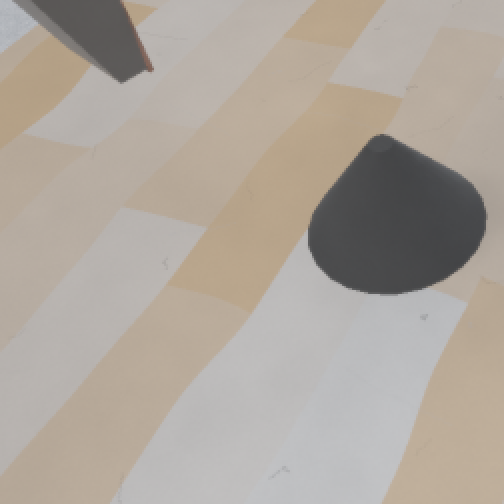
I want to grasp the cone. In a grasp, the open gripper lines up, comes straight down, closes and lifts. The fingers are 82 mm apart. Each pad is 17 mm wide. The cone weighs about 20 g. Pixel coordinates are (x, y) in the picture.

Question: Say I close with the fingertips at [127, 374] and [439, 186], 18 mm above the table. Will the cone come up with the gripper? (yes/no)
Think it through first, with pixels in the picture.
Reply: Way in: a finger hits the cone at [419, 159].
Answer: no
